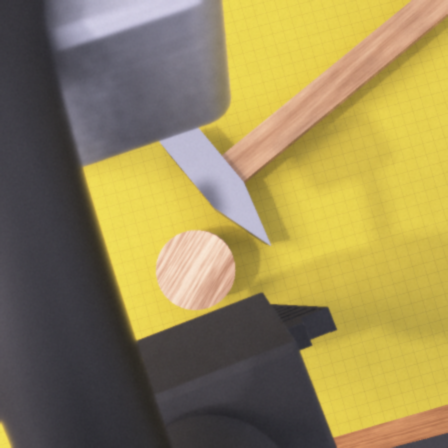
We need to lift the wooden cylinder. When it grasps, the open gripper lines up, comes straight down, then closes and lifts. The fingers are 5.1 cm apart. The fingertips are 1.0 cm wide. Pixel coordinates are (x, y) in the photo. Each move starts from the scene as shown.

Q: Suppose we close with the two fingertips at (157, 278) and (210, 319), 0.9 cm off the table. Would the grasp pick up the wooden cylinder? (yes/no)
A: no

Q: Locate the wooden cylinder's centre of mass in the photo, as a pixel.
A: (197, 267)

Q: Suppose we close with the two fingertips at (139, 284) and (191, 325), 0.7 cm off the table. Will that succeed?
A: No.
